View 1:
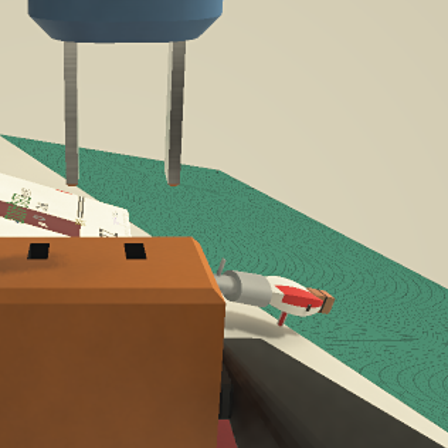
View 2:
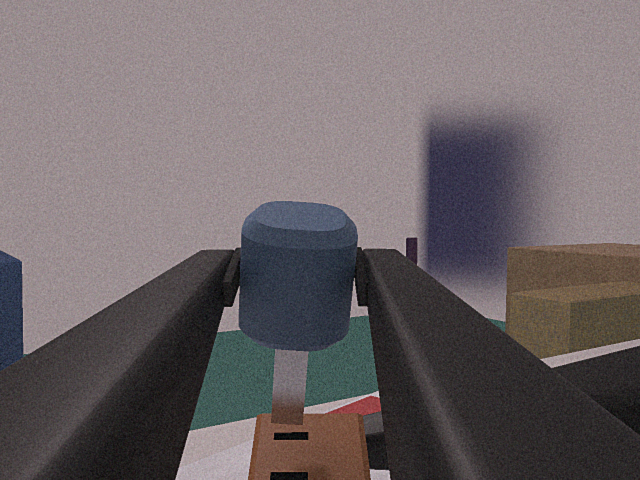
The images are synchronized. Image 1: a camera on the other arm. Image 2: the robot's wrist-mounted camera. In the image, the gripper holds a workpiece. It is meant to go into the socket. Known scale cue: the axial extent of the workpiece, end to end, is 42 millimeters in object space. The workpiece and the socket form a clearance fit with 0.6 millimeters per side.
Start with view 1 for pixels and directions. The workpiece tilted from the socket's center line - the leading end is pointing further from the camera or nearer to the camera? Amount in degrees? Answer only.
Further, 4 deg
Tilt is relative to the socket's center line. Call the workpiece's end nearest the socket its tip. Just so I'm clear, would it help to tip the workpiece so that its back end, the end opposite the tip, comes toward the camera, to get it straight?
No
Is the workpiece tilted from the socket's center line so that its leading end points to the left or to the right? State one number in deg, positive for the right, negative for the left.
0
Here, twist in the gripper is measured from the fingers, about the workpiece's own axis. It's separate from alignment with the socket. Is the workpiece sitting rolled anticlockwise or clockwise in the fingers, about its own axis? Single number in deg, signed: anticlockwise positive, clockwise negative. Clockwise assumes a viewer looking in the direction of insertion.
0
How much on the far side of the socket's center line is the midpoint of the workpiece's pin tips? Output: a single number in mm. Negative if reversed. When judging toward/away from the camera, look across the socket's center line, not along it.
+0.5
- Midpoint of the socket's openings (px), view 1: (86, 251)
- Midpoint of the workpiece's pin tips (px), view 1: (122, 180)
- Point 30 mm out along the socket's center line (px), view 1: (87, 6)
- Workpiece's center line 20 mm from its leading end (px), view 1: (124, 13)
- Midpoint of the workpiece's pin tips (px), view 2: (288, 404)
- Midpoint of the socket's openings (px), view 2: (290, 455)
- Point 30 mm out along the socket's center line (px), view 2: (288, 325)
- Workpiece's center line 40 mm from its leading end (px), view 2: (300, 223)
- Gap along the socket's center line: 9.3 mm
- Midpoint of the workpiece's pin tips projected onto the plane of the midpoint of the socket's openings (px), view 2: (289, 441)
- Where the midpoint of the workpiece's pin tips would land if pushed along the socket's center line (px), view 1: (121, 250)
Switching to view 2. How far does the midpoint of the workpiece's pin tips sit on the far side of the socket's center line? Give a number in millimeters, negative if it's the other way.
+4.5
